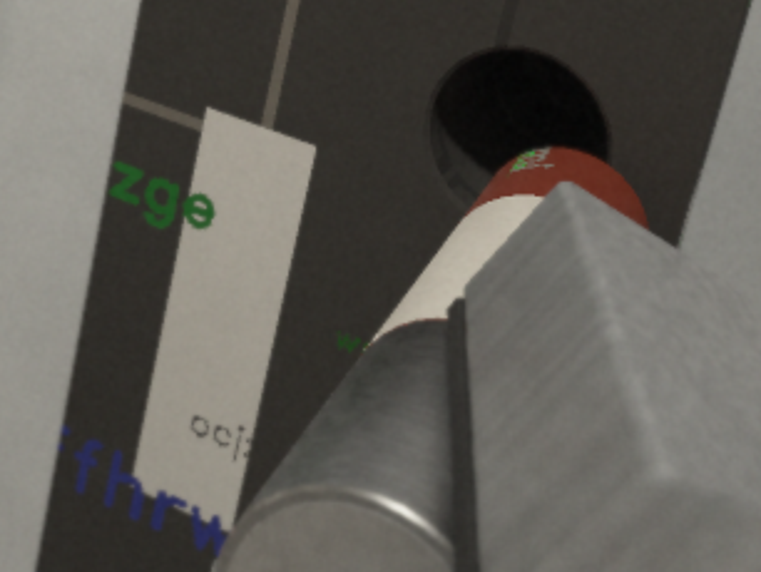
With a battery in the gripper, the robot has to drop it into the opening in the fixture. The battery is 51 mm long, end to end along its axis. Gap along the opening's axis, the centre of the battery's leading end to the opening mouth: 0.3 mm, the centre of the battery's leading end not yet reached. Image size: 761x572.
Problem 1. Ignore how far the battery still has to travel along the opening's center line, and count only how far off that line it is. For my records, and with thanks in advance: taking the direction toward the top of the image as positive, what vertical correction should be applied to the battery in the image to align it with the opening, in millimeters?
+7.1 mm

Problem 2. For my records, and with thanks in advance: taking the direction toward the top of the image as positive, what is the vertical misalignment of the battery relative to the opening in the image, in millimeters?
-7.1 mm

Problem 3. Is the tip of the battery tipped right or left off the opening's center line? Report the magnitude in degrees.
left, 0.7°

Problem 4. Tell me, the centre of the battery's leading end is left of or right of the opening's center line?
right

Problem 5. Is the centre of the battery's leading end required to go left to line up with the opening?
yes

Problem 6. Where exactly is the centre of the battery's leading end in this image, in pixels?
[563, 229]

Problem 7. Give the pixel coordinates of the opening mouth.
[515, 140]

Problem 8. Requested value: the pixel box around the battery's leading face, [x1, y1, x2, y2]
[480, 147, 649, 311]

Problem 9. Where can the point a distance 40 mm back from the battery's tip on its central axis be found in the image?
[415, 508]

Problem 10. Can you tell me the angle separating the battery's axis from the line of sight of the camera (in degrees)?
24.6°

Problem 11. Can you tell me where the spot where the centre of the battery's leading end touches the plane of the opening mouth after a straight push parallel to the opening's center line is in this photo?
[564, 228]

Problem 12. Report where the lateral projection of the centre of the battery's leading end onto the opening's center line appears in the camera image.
[514, 141]

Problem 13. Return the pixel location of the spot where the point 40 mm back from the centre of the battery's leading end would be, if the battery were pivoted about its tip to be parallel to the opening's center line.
[406, 499]
